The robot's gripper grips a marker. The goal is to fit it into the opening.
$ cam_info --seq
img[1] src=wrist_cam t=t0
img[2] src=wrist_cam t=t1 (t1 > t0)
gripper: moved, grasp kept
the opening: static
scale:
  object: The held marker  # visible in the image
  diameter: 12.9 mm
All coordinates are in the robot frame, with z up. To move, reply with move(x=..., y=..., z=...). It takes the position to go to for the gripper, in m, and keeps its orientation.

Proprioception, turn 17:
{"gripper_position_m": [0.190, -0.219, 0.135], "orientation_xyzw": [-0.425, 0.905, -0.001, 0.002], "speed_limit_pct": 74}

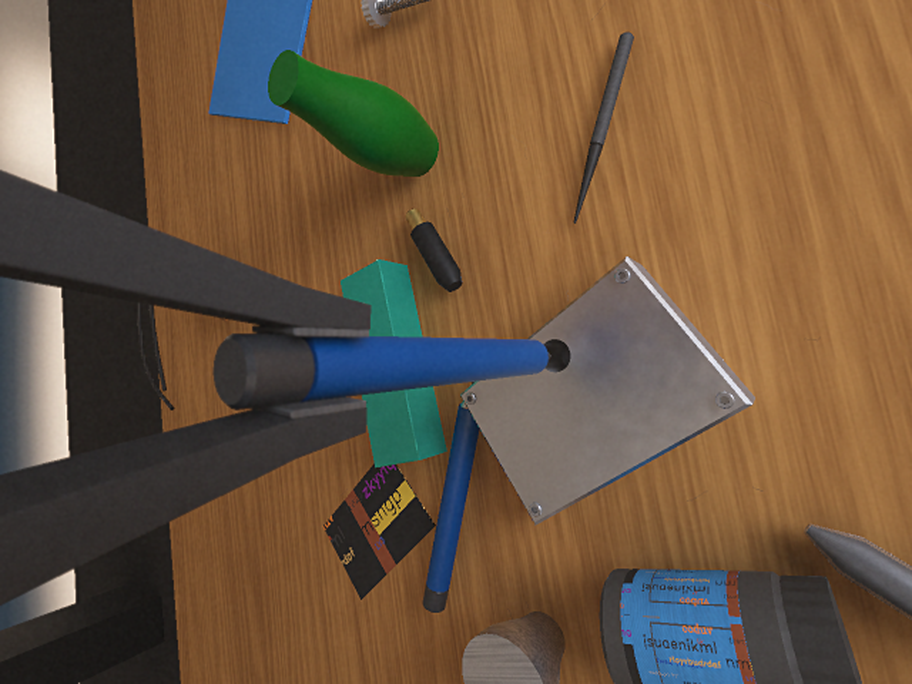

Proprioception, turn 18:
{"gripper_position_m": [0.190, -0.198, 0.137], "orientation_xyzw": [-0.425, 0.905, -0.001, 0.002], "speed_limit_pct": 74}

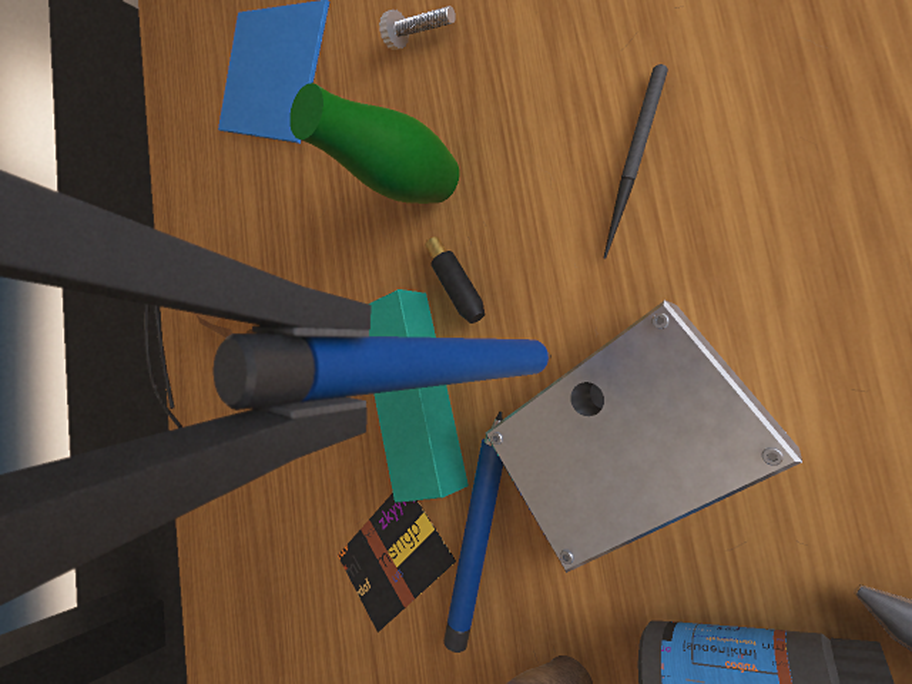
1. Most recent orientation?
[-0.425, 0.905, -0.001, 0.002]

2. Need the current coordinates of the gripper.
[0.190, -0.198, 0.137]

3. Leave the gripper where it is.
move(x=0.190, y=-0.198, z=0.137)
